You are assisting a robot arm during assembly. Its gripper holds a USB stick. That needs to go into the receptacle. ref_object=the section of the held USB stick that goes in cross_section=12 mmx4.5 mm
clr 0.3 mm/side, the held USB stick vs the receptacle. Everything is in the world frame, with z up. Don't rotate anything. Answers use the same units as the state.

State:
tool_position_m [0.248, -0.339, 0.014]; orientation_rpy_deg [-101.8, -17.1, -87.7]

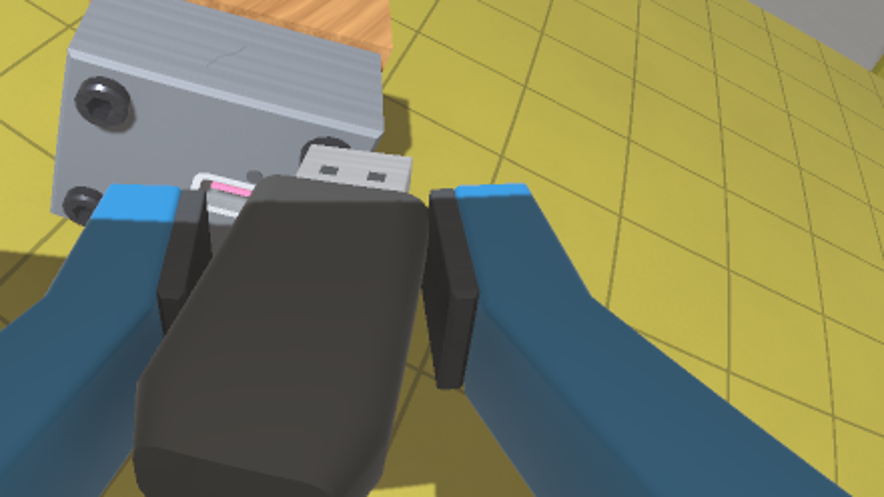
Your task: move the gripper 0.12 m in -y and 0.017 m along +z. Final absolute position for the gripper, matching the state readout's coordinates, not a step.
[0.248, -0.459, 0.031]

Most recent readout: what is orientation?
[-101.8, -17.1, -87.7]
